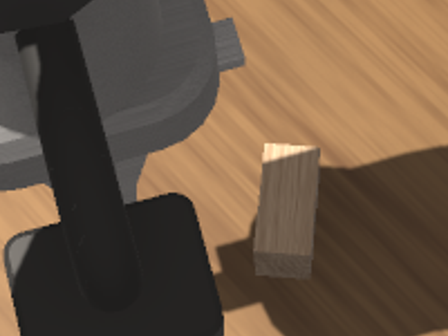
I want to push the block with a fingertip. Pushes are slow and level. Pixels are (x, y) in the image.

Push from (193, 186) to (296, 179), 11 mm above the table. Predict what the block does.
It slides, and turns clockwise by about 50° (seen from above).
